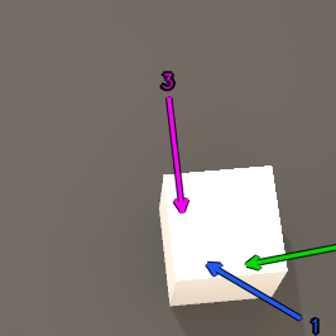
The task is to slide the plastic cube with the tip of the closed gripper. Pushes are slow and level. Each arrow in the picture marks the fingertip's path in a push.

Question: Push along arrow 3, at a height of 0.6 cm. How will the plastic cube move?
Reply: It slides, and turns counterclockwise by about 10° (seen from above).
